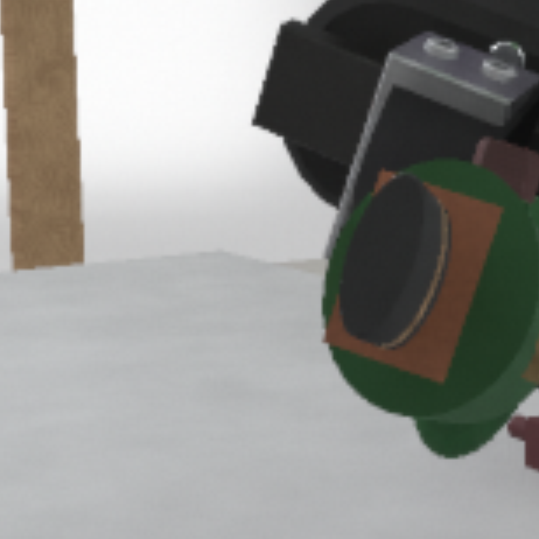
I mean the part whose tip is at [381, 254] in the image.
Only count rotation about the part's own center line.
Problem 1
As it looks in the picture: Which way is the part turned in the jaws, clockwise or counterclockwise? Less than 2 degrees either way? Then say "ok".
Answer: counterclockwise
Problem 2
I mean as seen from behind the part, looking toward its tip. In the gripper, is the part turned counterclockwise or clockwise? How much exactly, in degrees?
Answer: clockwise, 5 degrees
